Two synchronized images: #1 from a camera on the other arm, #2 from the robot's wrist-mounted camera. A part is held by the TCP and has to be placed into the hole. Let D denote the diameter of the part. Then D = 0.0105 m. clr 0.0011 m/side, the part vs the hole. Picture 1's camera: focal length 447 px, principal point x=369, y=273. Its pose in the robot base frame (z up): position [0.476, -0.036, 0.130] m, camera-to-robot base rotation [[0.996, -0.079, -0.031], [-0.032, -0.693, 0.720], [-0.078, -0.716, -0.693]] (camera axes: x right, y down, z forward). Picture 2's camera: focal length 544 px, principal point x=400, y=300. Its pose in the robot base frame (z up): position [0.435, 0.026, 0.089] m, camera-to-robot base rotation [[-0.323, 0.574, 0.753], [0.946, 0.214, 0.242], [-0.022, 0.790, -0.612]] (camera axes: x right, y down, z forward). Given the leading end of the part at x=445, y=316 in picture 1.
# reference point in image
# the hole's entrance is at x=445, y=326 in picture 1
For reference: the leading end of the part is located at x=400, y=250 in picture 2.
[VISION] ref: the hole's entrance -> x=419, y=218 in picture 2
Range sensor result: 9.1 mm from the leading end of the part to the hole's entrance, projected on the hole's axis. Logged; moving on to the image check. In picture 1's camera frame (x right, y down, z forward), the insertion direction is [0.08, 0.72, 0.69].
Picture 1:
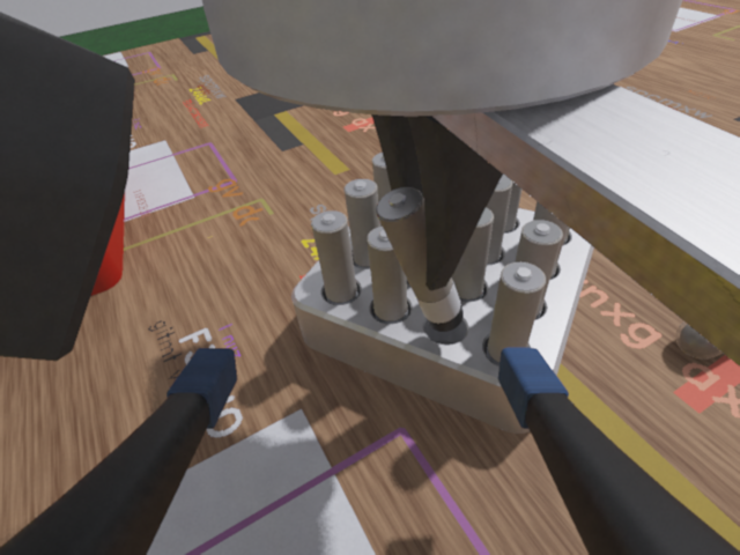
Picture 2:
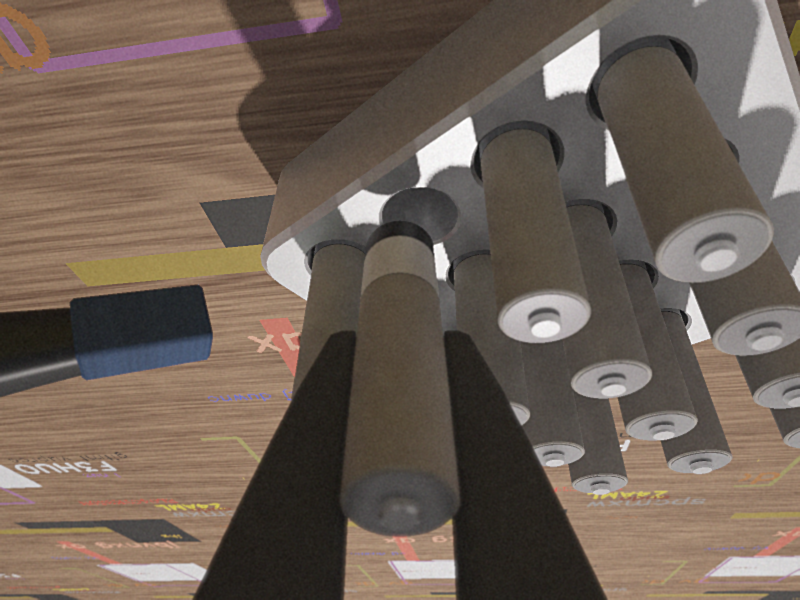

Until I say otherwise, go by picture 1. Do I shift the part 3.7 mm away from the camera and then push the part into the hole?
Not yet. Swing the part's back end 15 deg right and 7 deg away from the camera, pivoting on its tip. Then make that move, and slide it straight in.
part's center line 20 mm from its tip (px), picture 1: x=427, y=272
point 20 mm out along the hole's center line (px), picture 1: x=448, y=280
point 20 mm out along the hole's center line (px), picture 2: x=419, y=316
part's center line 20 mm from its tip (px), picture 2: x=400, y=333
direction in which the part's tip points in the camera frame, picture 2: [0.00, -0.58, 0.81]
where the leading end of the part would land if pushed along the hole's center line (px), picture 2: x=401, y=209
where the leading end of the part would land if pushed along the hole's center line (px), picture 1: x=444, y=336
